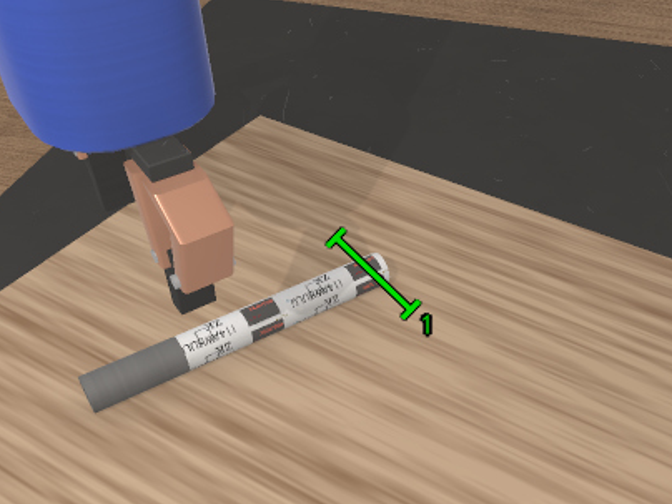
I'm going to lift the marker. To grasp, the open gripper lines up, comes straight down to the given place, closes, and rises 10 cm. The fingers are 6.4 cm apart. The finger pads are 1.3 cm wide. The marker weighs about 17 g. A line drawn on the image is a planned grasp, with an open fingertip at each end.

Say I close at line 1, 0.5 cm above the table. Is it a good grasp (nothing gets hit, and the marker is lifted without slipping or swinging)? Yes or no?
Yes
